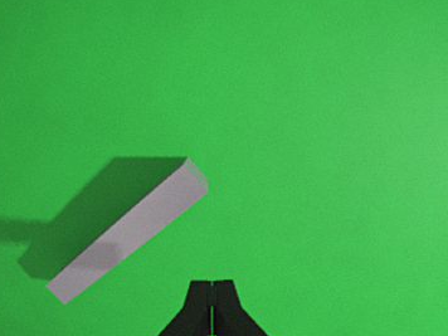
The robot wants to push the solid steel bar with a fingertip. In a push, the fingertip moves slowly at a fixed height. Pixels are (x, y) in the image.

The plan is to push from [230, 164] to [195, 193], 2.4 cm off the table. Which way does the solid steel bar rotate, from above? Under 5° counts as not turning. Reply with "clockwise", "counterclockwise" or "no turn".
no turn
